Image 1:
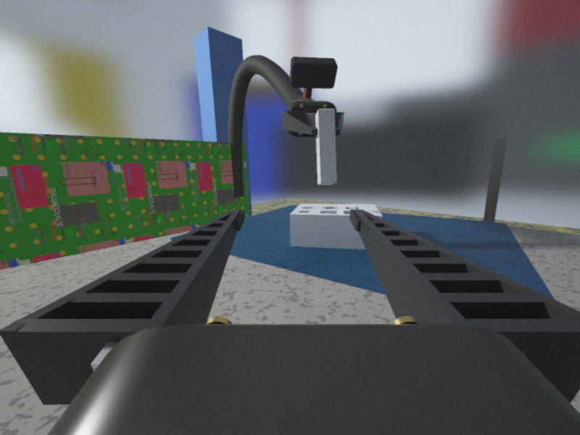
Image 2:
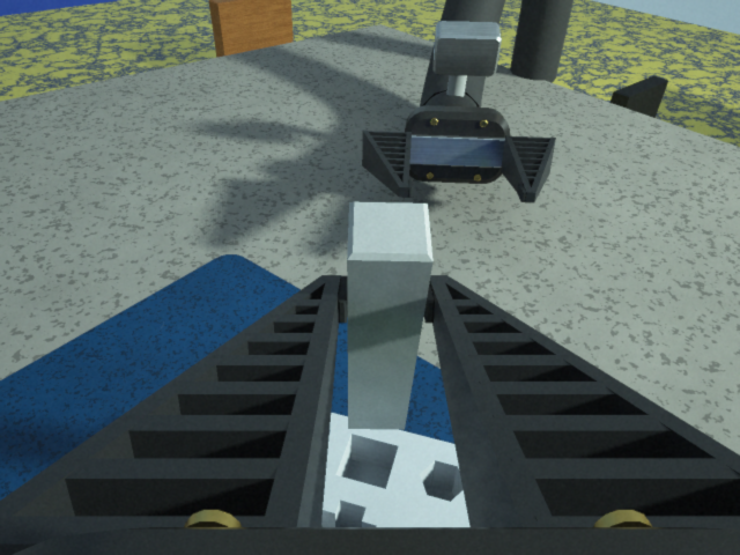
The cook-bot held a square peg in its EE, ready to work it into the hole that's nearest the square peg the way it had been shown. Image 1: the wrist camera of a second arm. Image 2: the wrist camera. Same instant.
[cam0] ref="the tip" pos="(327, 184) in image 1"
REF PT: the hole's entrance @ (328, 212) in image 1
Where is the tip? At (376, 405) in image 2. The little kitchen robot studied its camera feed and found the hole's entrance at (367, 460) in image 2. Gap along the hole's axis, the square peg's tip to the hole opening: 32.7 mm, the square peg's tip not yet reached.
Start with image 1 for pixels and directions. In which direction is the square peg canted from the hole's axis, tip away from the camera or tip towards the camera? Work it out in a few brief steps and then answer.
If it were straight, the square peg would be seen about 85° from end-on
It's seen about 96° from end-on
Its back end leans 96 - 85 = 11° away from the camera, so its tip points towards the camera
Final answer: towards
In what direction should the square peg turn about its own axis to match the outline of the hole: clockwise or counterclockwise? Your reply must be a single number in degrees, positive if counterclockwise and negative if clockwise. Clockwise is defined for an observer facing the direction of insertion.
-16
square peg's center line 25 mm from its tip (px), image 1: (326, 162)
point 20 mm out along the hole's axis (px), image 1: (328, 195)
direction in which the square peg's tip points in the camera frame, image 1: [0.04, 1.00, 0.02]
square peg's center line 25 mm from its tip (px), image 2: (379, 366)
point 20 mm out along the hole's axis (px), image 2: (369, 427)
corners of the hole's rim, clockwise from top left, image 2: (351, 433), (398, 446), (385, 489), (335, 475)
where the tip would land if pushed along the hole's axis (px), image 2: (373, 461)
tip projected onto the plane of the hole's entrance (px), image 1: (326, 212)
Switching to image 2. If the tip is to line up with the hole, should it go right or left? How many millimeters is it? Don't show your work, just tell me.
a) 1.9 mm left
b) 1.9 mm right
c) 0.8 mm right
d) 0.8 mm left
a
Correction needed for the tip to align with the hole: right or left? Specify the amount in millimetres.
1.9 mm left
